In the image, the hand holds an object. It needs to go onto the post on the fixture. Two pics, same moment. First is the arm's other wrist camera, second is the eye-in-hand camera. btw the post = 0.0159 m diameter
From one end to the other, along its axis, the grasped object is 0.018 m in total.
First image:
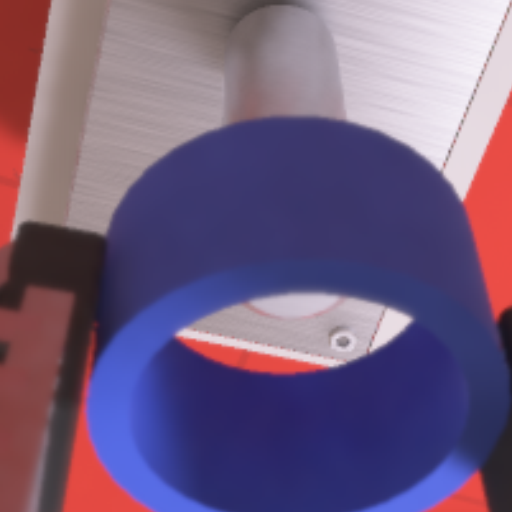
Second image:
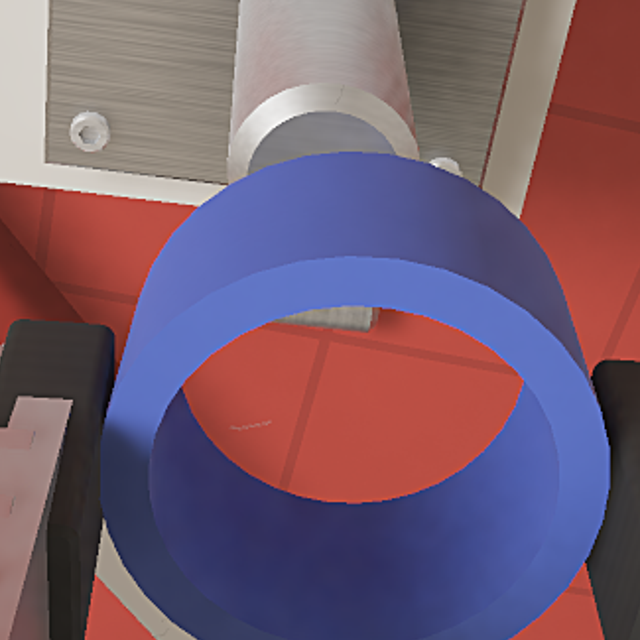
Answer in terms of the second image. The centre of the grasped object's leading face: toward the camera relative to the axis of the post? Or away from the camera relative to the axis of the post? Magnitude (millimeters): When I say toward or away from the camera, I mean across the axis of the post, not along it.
Away, 8.6 mm
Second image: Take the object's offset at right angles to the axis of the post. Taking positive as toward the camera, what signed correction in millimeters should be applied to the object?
+8.6 mm
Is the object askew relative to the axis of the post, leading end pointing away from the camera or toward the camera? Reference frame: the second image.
Away
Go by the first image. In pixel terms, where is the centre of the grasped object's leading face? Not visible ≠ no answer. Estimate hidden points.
(289,269)
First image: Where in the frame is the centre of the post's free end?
(293,269)
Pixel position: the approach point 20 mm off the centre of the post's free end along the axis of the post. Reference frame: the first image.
(300,393)
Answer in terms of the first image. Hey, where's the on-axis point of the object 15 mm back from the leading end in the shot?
(298,389)
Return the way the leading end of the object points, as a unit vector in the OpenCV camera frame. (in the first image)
[-0.06, -0.69, 0.72]
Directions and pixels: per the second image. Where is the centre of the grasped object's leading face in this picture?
(352,358)
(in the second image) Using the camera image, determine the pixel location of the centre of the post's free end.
(324,182)
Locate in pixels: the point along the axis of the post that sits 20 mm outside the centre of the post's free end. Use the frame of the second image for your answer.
(330,318)
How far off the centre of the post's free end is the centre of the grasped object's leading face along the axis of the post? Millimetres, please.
12.7 mm
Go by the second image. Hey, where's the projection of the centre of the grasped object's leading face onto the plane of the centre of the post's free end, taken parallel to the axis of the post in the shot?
(347,272)
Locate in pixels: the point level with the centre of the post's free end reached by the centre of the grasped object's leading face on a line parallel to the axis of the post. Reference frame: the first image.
(285,197)
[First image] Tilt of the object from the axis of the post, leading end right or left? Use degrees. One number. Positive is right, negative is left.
-1
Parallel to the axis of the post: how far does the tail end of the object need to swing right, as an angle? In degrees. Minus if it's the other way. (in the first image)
-1
